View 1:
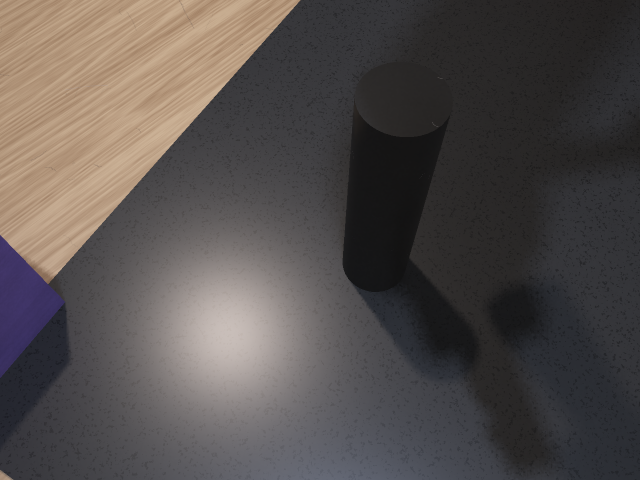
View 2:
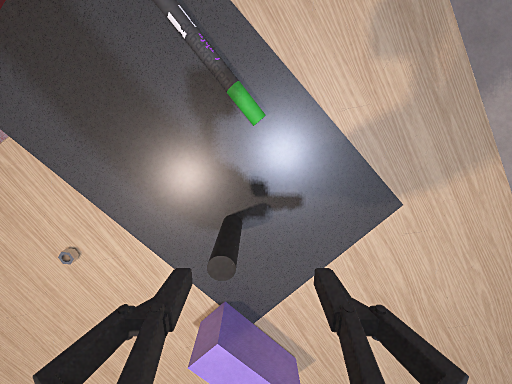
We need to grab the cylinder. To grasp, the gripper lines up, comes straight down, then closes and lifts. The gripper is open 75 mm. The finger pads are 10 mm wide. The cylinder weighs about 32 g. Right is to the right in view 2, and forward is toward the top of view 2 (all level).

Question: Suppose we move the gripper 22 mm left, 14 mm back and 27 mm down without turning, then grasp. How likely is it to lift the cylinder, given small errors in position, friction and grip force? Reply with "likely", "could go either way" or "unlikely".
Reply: unlikely

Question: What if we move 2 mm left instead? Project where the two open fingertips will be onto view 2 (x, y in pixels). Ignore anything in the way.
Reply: [188, 276] and [309, 276]

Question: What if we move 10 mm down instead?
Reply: [196, 267] and [310, 267]

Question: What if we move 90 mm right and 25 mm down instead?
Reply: [326, 254] and [429, 254]

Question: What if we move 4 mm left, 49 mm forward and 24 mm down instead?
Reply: [190, 189] and [304, 189]
